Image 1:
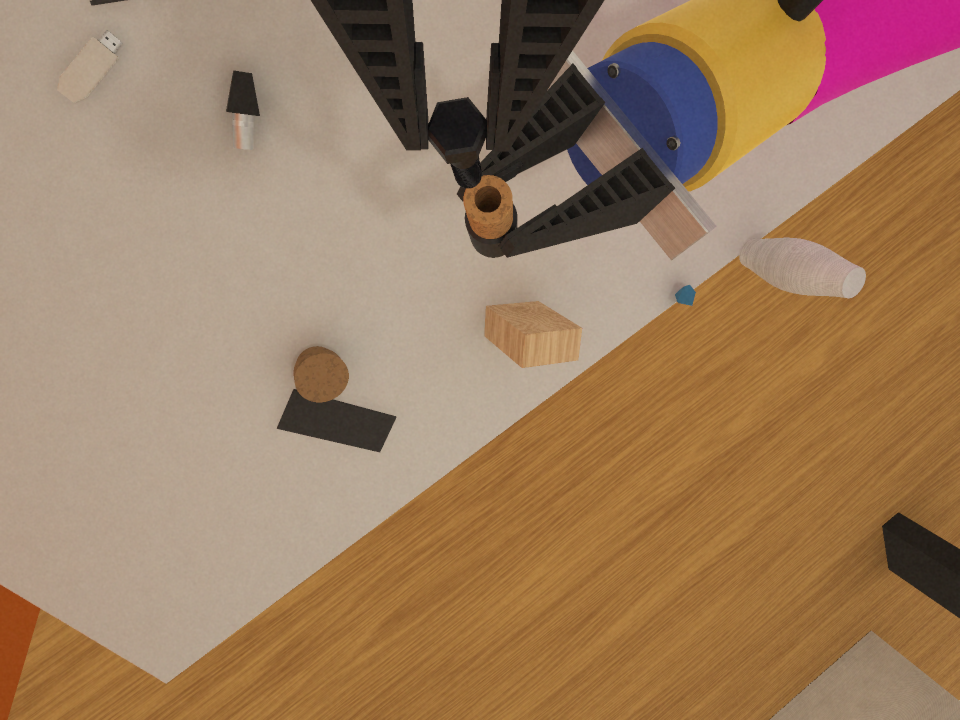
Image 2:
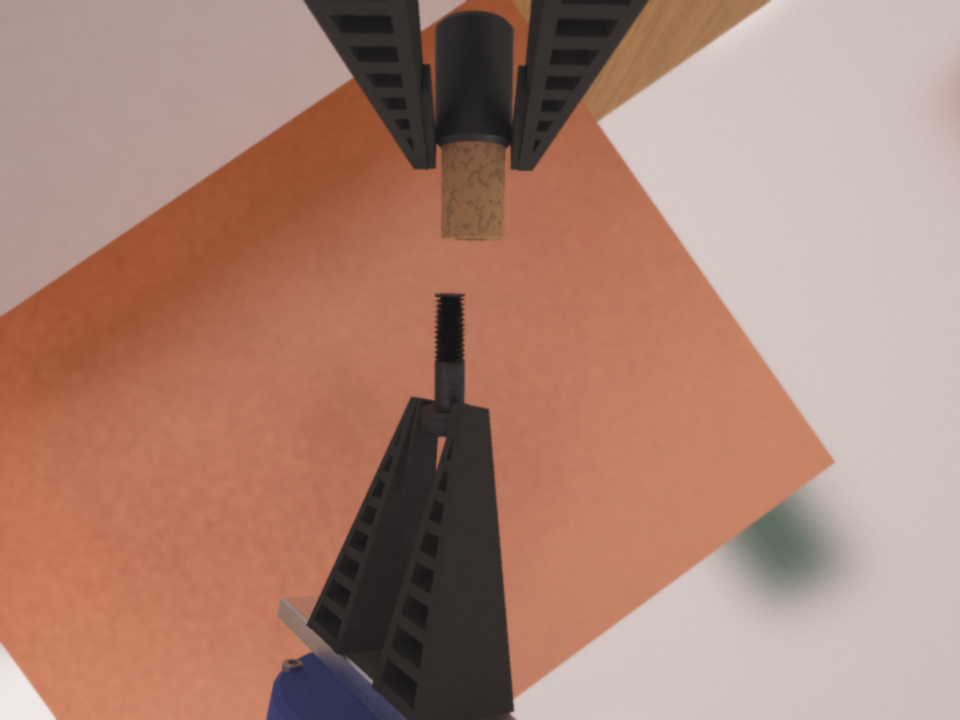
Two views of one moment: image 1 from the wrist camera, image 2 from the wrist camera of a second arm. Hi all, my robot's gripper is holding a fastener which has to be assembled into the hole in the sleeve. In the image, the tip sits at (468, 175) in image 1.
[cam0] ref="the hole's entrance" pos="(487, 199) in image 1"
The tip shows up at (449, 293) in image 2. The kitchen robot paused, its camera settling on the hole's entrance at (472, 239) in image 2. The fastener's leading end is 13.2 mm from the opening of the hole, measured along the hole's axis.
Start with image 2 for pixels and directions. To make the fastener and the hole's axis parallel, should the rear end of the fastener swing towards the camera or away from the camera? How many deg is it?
0.0°
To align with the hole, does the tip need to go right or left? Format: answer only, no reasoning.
Right
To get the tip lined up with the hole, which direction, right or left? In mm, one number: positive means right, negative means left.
5.4
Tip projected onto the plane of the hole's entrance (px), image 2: (450, 239)
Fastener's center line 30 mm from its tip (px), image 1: (458, 134)
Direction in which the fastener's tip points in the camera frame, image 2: [0.01, -0.99, -0.14]
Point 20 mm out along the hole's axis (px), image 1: (484, 178)
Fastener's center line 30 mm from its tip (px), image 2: (449, 411)
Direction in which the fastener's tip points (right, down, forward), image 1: [0.06, 0.02, 1.00]
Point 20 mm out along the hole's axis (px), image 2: (471, 321)
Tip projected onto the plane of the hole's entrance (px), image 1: (471, 189)
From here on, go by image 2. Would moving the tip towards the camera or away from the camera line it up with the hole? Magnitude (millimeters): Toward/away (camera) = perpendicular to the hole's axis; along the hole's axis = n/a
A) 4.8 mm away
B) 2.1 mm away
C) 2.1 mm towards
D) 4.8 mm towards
C
